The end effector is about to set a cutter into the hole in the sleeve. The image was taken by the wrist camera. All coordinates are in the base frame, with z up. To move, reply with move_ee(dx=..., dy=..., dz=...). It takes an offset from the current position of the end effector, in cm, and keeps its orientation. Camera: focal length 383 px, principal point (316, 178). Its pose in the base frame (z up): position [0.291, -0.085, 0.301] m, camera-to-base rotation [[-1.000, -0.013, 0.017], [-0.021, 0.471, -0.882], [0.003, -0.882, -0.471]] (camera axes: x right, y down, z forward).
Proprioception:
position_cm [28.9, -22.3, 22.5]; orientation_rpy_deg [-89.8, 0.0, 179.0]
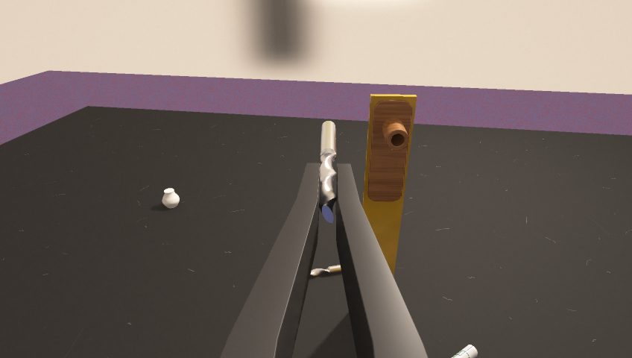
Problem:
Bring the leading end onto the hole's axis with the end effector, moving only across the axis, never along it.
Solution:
move_ee(dx=-5.0, dy=0.1, dz=-2.6)
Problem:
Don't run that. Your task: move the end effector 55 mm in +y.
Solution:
move_ee(dx=0.0, dy=5.5, dz=0.0)
